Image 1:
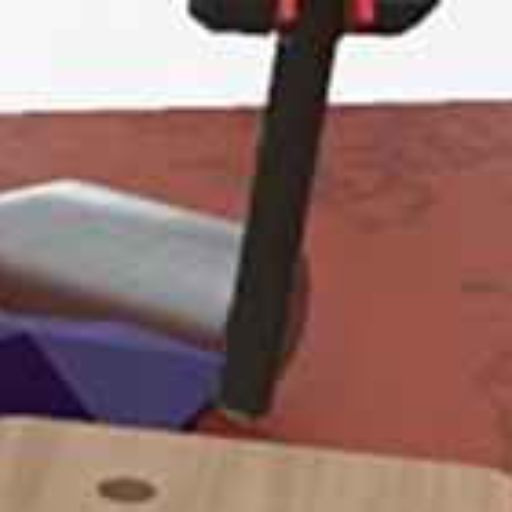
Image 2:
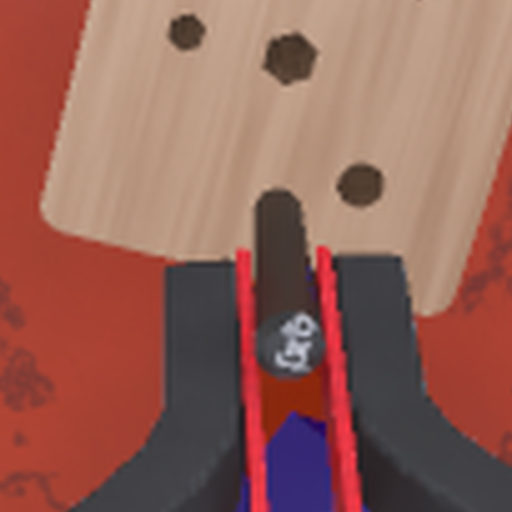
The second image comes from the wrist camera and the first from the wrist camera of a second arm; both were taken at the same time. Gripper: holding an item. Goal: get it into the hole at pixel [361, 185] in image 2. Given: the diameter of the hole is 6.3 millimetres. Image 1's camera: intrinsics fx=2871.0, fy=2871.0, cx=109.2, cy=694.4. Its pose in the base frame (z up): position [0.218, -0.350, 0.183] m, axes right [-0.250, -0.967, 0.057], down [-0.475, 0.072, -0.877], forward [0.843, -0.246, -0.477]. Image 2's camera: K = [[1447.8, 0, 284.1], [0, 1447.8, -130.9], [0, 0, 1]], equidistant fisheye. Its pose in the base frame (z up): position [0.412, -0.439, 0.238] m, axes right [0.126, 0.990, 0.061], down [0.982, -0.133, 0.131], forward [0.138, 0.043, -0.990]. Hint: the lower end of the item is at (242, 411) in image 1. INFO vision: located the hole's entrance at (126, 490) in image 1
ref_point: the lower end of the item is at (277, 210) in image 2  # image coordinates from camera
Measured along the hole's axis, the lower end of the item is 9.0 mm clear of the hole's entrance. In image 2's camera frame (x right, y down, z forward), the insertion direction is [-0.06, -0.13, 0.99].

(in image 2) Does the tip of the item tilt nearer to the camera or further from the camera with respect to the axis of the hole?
Further
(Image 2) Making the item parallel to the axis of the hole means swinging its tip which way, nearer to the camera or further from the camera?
Nearer
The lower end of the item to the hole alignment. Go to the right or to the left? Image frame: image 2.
Right
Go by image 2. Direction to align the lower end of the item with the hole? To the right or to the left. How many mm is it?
Right, 11 mm
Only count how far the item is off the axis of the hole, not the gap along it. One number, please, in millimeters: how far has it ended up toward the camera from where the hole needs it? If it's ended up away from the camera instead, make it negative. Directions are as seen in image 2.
+3 mm
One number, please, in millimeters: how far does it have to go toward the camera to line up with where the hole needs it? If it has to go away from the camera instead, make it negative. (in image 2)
-3 mm
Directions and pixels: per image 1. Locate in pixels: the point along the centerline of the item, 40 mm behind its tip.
(304, 57)
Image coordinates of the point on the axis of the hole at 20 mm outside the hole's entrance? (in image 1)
(138, 309)
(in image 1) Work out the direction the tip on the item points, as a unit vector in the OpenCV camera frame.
[-0.12, 0.78, 0.62]
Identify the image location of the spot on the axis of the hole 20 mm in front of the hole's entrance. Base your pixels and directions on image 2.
(379, 242)
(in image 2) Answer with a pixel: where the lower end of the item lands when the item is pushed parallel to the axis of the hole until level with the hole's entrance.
(274, 185)
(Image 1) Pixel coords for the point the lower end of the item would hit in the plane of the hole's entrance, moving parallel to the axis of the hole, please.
(235, 491)
